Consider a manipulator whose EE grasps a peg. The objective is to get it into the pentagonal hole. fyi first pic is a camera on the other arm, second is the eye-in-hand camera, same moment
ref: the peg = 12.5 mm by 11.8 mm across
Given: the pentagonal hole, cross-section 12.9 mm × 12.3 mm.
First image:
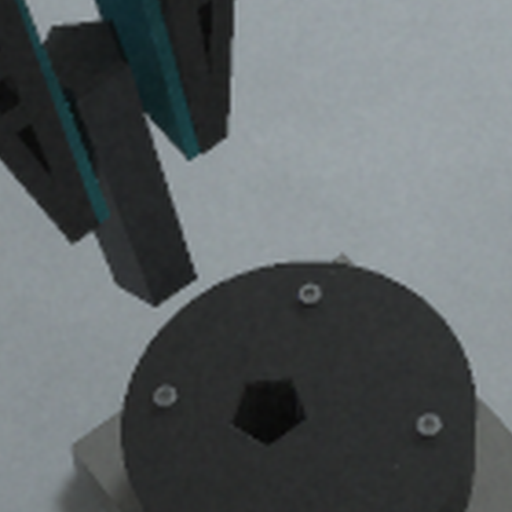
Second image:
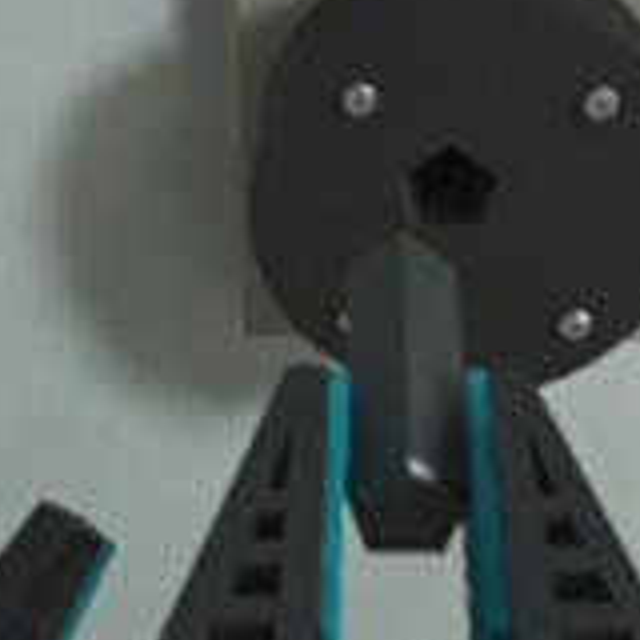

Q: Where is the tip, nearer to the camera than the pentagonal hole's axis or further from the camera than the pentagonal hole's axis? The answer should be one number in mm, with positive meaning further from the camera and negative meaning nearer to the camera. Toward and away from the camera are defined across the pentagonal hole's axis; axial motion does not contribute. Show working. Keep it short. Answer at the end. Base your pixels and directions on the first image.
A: The first image: tip at (158, 273), pentagonal hole at (267, 410)
The second image: tip at (400, 277), pentagonal hole at (448, 191)
Let g be the gap along the axis, d the offset away from the first image's camera, and s the offset to the right in the first image
s ≈ -10.0 mm
In the first image it looks 24.2 mm out along the axis: 0.5 g + 0.87 d + 0.04 s = 24.2
In the second image it looks 9.4 mm out along the axis: 0.46 g - 0.79 d + 0.39 s = 9.4
Solving: g = 39.0 mm, d = 5.9 mm
Answer: +5.9
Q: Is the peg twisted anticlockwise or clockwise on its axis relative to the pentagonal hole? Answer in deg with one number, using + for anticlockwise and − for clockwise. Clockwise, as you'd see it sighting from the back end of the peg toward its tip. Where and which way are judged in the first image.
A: 0
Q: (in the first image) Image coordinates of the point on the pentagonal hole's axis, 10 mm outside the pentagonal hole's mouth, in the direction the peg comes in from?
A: (259, 381)
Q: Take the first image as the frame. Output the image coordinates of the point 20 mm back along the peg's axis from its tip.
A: (127, 188)
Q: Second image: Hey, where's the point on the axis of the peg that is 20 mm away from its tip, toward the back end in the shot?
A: (403, 372)
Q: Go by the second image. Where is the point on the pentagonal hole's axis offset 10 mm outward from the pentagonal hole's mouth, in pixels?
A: (450, 226)
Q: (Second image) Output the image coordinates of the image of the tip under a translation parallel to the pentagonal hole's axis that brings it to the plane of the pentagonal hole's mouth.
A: (396, 131)
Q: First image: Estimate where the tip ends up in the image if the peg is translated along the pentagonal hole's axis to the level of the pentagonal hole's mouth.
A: (204, 400)
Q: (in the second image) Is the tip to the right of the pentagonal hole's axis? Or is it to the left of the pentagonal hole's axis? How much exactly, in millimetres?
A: left, 6.6 mm
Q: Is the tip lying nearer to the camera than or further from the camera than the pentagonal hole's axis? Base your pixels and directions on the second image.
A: nearer
